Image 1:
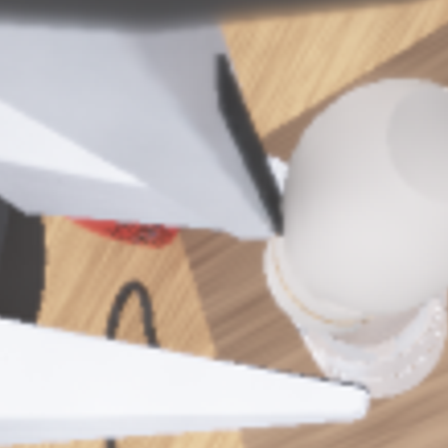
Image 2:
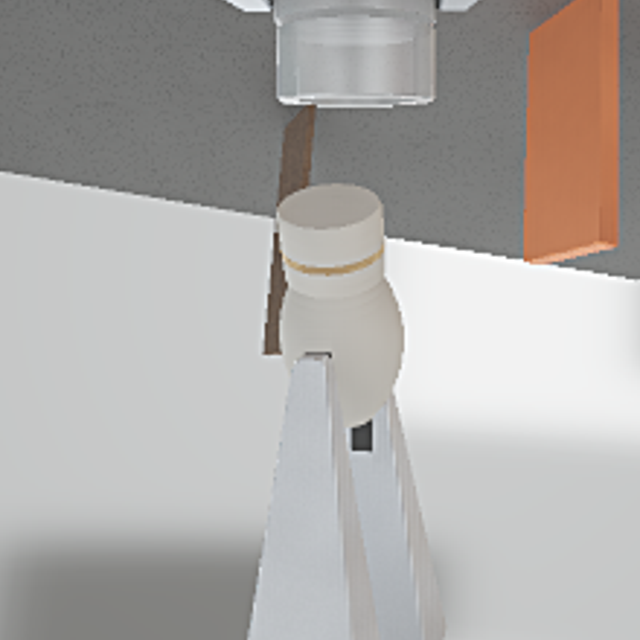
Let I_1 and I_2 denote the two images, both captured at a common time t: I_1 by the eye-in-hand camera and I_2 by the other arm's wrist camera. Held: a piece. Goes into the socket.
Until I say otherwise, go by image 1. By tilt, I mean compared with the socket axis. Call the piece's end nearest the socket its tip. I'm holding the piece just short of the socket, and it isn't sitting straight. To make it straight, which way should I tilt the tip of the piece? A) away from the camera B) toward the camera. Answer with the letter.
B

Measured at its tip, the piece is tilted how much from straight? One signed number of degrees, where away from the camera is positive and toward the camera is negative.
+9°

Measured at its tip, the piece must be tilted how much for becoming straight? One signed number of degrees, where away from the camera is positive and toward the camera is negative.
-9°

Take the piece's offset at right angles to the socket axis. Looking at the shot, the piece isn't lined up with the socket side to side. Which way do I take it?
Right

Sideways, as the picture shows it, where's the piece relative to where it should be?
Too far left

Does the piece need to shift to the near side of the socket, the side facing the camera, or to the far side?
far

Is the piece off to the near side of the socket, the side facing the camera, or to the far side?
near

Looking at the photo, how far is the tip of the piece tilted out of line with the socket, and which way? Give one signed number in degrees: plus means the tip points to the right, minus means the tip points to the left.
-20°
